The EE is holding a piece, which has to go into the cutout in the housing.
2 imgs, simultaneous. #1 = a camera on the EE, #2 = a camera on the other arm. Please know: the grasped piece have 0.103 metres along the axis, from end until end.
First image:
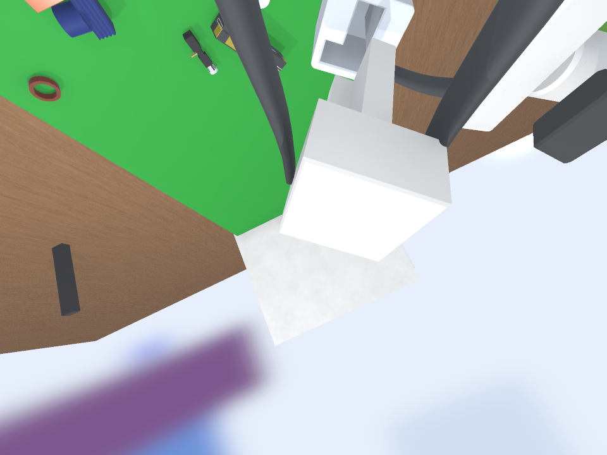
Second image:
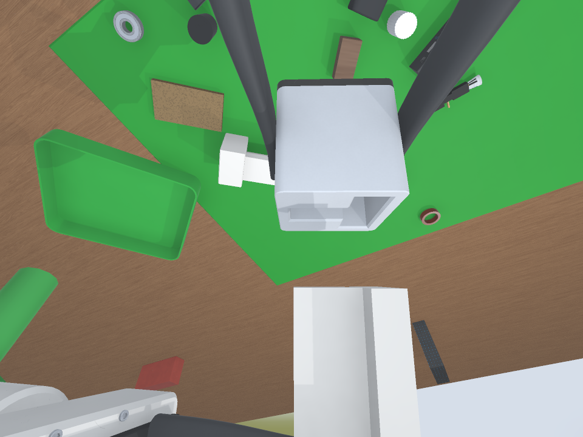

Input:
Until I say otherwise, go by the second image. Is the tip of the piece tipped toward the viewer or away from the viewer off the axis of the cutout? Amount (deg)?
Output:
6° toward
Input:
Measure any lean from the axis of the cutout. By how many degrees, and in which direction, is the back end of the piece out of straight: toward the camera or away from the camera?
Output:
6°, away from the camera
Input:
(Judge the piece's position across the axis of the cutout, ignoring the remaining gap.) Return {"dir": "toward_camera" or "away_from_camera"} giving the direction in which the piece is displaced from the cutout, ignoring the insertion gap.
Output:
{"dir": "toward_camera"}
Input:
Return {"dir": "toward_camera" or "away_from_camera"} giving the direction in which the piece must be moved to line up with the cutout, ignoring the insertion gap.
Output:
{"dir": "away_from_camera"}
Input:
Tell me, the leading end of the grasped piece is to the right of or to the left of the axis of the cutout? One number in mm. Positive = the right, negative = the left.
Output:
1
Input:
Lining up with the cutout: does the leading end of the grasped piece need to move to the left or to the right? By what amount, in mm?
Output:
1 mm left
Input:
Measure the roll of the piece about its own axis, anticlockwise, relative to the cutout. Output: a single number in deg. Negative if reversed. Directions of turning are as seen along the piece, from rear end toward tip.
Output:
0
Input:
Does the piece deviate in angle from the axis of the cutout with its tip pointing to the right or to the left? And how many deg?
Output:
1° right
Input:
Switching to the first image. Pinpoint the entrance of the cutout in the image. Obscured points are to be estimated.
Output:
[358, 40]
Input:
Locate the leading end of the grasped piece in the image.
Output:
[368, 74]
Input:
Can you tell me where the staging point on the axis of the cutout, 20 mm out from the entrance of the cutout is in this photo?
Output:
[358, 58]
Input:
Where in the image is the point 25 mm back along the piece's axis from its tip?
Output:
[365, 100]
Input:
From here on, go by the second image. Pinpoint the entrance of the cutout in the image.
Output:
[333, 215]
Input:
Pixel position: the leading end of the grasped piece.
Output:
[340, 287]
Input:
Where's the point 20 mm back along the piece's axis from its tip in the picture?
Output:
[343, 343]
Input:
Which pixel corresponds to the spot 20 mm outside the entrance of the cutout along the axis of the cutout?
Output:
[335, 259]
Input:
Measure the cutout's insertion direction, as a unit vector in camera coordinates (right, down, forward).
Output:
[0.01, -0.95, 0.32]
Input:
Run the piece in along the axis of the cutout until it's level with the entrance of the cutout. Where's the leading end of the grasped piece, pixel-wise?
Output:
[336, 210]
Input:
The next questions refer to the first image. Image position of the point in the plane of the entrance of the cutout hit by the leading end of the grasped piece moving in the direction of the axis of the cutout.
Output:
[367, 44]
